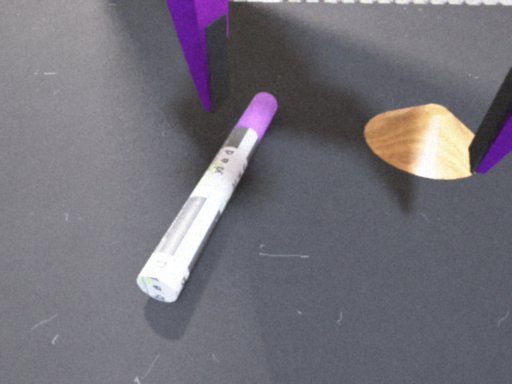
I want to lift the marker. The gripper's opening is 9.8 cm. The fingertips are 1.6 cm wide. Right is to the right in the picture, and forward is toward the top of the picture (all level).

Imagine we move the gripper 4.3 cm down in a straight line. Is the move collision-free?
No
